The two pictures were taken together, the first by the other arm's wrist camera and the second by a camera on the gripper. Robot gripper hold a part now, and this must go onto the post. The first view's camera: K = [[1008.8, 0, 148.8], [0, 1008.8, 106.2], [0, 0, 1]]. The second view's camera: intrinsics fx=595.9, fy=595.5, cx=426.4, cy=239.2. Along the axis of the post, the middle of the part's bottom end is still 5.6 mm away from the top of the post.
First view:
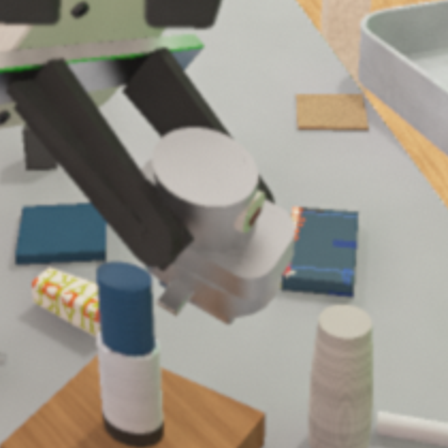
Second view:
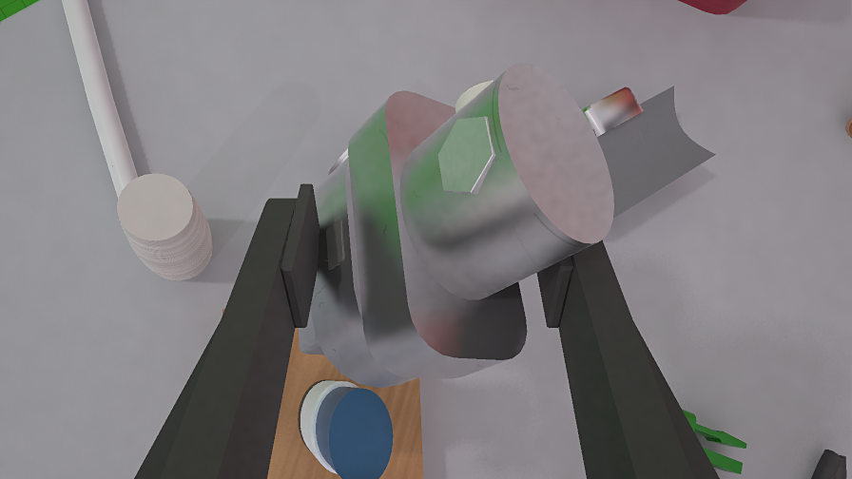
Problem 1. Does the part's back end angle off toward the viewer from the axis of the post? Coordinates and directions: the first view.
Yes
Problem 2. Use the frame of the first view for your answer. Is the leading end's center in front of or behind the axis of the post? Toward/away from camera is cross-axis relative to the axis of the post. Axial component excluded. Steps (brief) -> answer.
Leading end at (210, 280), post at (123, 275)
Gap along the axis ≈ 5.6 mm
Pushed straight on, it lands at (211, 297)
Its miss has a component of 25.1 px toward the viewer
Scale that way ≈ 2.18 px/mm
Offset = 25.1 / 2.18 = 11.5 mm
So: In front
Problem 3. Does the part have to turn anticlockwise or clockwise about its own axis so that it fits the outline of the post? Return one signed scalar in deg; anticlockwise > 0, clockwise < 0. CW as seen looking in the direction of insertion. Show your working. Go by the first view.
Across its leading end, its midline runs from (175, 260) to (247, 301)
Matched to the post, that would run from (174, 260) to (248, 300)
So it's rolled about 1° clockwise
So: 1
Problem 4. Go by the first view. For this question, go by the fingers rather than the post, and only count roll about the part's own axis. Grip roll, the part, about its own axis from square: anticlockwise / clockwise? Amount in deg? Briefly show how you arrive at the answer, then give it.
Across its leading end, its midline runs from (175, 260) to (247, 301)
Square in the fingers, that would run from (179, 255) to (243, 306)
So it's rolled about 9° anticlockwise
So: 9 degrees anticlockwise
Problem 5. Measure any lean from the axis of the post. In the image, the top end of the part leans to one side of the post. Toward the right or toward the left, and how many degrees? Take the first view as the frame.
Toward the left, 2°
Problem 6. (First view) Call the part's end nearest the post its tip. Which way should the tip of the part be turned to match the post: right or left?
Left
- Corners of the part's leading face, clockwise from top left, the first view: (192, 236), (264, 276), (230, 327), (156, 284)
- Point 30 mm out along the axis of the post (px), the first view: (117, 184)
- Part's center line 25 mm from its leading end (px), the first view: (208, 232)
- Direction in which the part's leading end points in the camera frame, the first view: [0.08, 0.62, 0.78]
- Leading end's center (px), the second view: (339, 295)
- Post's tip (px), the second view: (361, 437)
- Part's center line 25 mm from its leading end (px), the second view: (418, 242)
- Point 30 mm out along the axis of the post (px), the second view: (399, 457)
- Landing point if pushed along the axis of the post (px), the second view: (335, 298)
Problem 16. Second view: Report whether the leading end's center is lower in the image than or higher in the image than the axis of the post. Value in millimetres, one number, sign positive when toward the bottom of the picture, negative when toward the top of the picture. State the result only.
-25.9
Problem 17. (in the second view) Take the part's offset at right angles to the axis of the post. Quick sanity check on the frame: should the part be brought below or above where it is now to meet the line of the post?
Below
